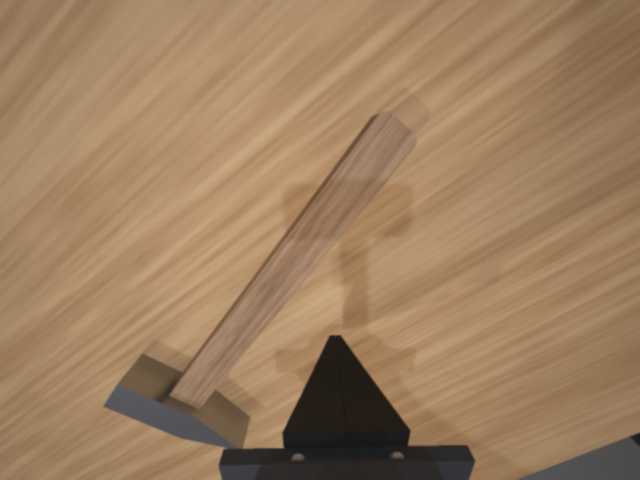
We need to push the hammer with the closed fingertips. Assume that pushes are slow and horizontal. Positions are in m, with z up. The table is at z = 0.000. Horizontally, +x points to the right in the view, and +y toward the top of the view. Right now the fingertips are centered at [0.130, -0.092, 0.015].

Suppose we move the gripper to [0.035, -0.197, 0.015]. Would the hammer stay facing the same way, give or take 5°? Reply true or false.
false

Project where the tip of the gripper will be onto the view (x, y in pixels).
[202, 457]
